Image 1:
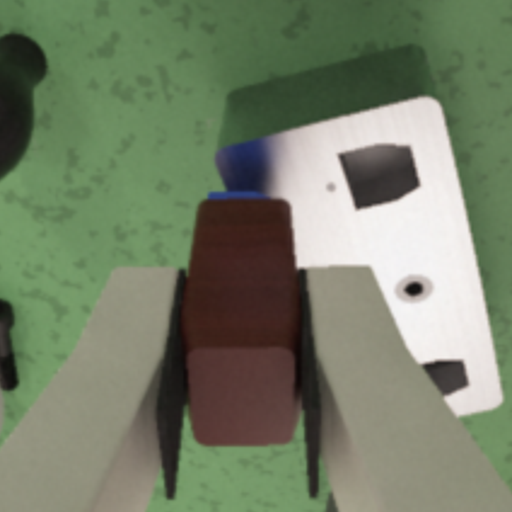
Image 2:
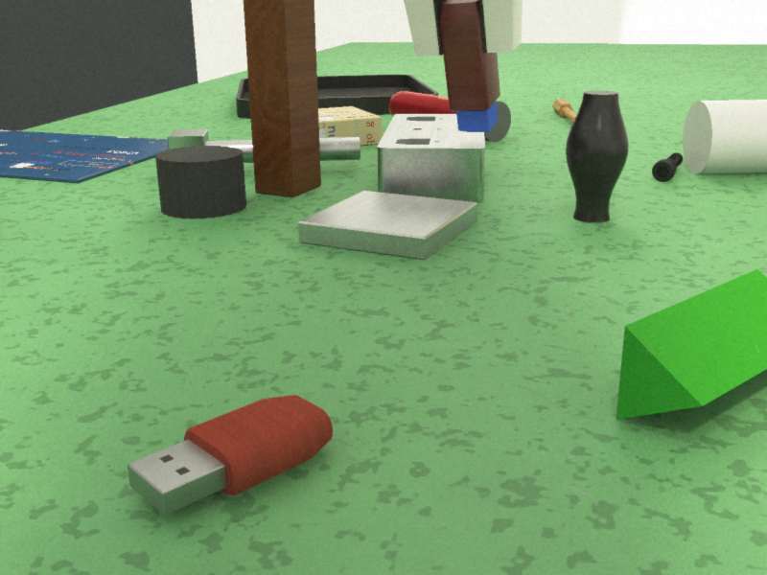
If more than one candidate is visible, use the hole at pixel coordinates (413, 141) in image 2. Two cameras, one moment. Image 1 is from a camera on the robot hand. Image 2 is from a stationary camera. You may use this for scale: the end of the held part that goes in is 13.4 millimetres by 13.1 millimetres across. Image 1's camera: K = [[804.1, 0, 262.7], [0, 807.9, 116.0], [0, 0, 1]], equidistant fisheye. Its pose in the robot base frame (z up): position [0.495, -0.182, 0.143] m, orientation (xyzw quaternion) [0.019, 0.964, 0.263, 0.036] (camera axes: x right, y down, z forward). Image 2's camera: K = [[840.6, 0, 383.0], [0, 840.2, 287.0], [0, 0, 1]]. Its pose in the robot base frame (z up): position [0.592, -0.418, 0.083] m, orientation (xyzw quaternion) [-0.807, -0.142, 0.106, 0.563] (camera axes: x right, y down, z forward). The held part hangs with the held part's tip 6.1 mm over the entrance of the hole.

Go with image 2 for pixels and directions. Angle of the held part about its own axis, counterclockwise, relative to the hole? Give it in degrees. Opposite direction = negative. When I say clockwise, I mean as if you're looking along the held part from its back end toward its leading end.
-17
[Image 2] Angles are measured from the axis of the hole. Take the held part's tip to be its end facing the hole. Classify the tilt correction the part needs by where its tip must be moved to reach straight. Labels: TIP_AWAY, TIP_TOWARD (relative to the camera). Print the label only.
TIP_TOWARD
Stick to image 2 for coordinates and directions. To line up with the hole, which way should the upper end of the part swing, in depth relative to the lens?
Away from the lens
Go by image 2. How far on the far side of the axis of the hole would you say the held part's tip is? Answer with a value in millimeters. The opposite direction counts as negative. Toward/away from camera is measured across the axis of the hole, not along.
-1.1
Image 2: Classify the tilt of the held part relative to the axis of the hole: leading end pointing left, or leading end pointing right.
Right
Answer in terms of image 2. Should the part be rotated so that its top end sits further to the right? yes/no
yes
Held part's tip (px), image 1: (246, 223)
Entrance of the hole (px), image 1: (381, 174)
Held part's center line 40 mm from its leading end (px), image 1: (242, 356)
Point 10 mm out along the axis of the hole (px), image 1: (384, 207)
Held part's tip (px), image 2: (477, 126)
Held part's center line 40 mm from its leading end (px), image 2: (467, 23)
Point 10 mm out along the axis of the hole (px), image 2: (413, 116)
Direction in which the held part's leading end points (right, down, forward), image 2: [0.14, 0.87, 0.47]
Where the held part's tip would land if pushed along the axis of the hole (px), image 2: (477, 142)
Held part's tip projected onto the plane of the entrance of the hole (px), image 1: (248, 203)
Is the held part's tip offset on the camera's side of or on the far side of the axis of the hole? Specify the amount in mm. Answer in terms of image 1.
Far side, 6.8 mm
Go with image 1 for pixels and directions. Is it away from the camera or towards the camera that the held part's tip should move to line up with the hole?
Towards
